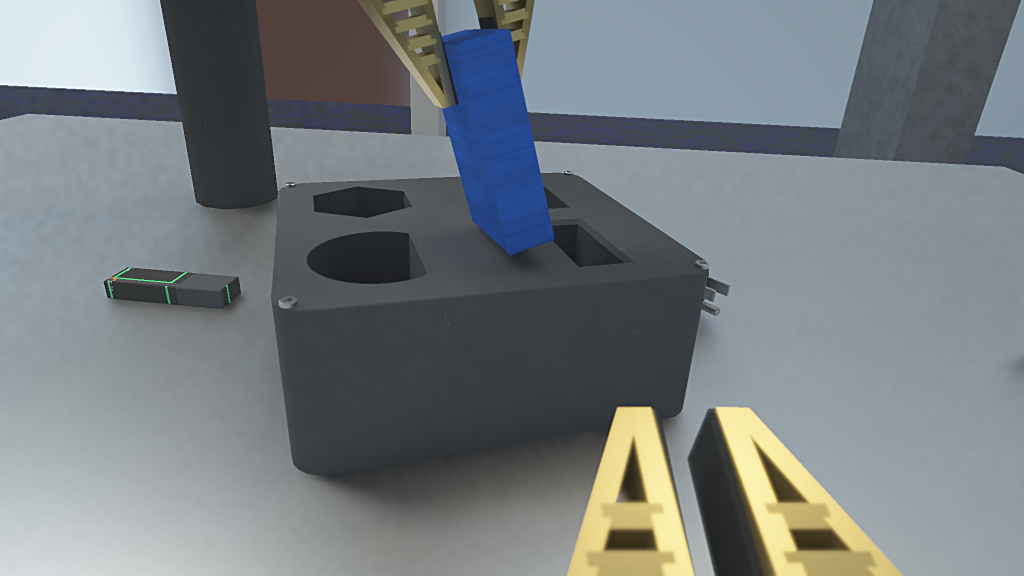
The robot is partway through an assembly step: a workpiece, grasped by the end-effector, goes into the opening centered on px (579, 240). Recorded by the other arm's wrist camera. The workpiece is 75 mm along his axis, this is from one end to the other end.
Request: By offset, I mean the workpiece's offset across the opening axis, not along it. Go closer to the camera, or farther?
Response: Farther.
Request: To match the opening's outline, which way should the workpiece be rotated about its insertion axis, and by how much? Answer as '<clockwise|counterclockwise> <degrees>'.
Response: clockwise 3
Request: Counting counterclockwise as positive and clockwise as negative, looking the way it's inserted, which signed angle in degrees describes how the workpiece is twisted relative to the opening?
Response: 3°
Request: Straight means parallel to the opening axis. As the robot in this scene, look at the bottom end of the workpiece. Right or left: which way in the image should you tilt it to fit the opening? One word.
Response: left
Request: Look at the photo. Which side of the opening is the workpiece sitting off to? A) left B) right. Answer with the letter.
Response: A
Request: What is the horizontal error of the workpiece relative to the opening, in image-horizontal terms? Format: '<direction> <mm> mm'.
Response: left 28.4 mm
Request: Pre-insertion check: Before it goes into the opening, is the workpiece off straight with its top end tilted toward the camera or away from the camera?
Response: Its top end is tilted 3° toward the camera.
